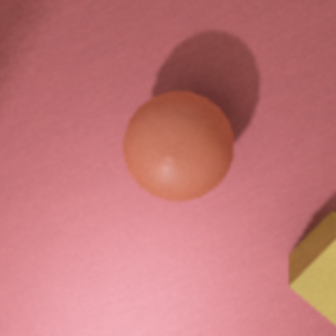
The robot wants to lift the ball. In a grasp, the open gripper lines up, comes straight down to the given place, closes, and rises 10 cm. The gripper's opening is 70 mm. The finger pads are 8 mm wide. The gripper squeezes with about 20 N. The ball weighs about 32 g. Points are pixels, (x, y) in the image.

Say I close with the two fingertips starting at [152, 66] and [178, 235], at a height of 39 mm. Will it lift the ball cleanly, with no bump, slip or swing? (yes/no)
no
